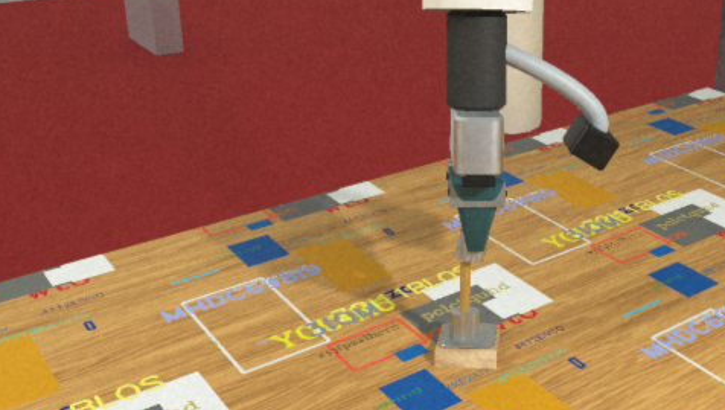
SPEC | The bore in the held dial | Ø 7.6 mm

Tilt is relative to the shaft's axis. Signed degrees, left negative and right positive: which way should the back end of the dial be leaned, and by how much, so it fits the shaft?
-10°

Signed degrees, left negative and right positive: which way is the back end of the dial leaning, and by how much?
+10°

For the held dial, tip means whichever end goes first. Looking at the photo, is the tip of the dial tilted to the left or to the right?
To the left.

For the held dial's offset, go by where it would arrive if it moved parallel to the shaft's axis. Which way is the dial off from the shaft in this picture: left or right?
right
